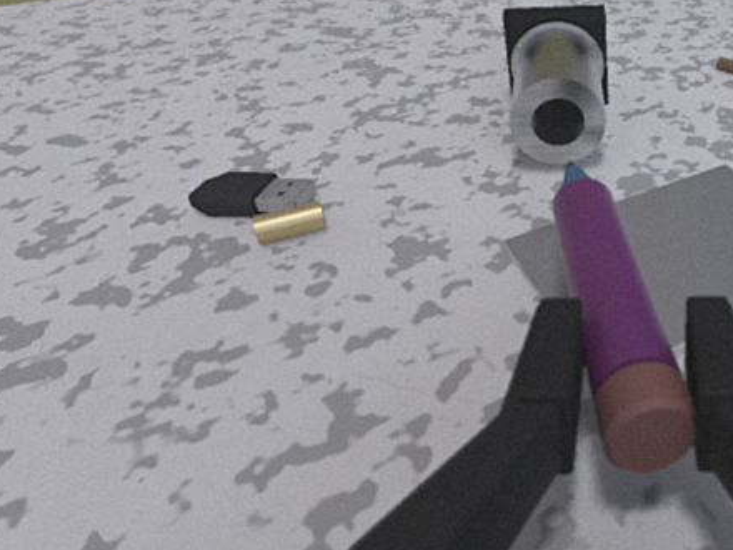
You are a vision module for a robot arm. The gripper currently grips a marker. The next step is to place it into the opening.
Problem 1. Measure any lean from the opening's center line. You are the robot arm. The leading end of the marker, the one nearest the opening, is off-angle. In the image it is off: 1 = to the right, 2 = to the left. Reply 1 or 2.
2
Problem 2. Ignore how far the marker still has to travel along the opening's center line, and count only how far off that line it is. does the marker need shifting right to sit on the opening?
no
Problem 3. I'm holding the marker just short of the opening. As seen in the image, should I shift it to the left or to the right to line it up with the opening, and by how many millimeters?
To the left, 3.3 mm
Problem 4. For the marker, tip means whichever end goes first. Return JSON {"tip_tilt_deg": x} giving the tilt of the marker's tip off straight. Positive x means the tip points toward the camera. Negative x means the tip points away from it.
{"tip_tilt_deg": -4}
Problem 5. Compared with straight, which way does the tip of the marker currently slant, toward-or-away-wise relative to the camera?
Away from the camera
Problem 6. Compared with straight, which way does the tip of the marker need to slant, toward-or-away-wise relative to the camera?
Toward the camera
